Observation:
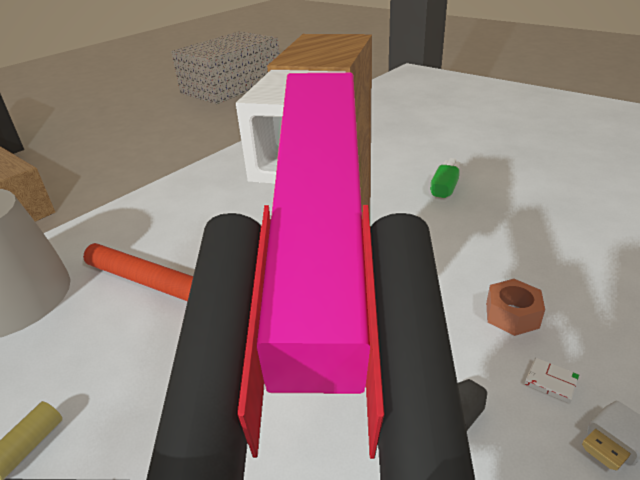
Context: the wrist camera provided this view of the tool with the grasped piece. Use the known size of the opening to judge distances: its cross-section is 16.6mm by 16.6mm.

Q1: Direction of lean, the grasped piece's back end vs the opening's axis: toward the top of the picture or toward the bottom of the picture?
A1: down
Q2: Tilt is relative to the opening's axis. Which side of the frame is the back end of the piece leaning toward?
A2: Right
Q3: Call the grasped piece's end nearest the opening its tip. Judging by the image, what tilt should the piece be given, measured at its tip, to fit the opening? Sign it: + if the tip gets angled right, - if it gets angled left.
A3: 13°
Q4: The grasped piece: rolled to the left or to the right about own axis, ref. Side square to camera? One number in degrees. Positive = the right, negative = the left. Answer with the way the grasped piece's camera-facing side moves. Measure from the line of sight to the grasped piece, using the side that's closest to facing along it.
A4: -2
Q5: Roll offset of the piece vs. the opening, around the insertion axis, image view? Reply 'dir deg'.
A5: cw 4
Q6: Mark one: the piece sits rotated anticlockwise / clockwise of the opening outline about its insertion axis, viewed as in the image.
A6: clockwise
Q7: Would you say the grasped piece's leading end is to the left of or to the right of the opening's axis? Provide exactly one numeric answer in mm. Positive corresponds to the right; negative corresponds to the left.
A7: 14
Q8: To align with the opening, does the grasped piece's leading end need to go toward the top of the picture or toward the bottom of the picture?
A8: down
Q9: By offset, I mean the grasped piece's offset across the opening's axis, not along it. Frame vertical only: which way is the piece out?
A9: Toward the top
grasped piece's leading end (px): (320, 102)
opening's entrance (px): (282, 146)
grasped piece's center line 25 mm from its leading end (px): (318, 172)
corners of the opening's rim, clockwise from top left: (250, 116), (309, 119), (312, 175), (257, 171)
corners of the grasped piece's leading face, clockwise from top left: (286, 72), (353, 72), (351, 128), (290, 128)
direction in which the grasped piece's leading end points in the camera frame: [0.01, -0.74, 0.67]
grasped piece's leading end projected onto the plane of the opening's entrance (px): (331, 85)
